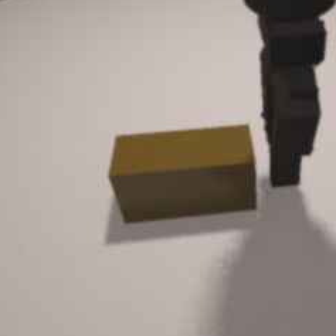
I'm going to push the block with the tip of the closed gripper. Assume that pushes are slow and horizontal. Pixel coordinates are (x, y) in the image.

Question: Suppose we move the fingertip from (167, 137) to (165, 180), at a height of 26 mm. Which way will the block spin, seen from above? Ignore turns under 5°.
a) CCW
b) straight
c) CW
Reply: a
